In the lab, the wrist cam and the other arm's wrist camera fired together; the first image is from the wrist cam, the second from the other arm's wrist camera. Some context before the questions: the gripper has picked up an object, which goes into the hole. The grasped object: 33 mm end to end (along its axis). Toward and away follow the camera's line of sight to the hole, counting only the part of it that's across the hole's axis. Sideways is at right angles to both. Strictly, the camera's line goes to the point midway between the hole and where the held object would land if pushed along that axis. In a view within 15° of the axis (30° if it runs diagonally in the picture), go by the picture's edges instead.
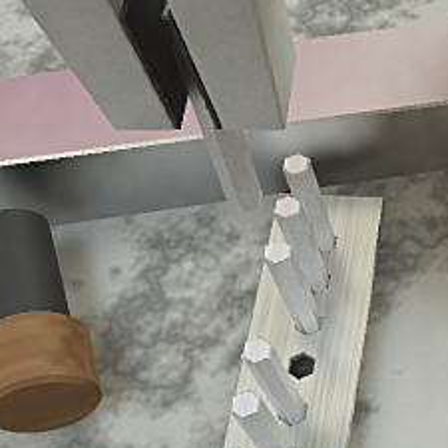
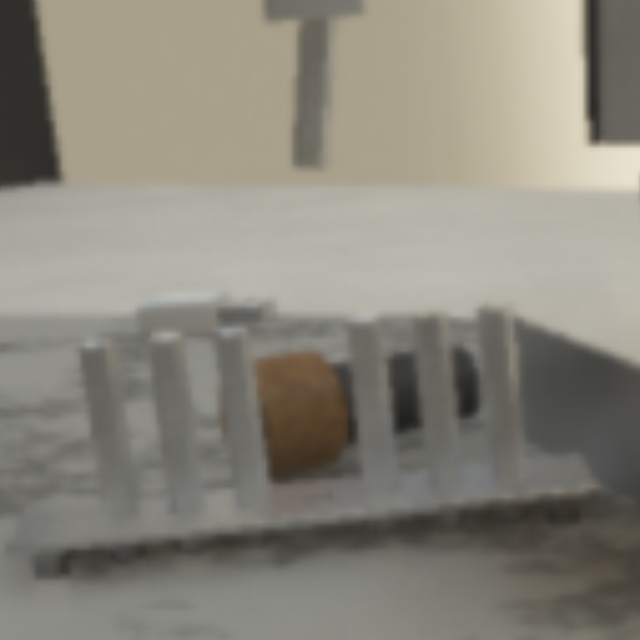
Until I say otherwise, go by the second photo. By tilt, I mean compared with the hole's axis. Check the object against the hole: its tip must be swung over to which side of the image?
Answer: Right
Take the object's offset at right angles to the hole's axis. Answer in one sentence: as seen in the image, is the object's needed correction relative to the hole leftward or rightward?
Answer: Its needed correction is leftward.
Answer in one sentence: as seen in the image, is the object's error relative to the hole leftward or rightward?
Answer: Its error is rightward.
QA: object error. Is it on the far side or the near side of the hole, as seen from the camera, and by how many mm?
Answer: Near side, 1.8 mm
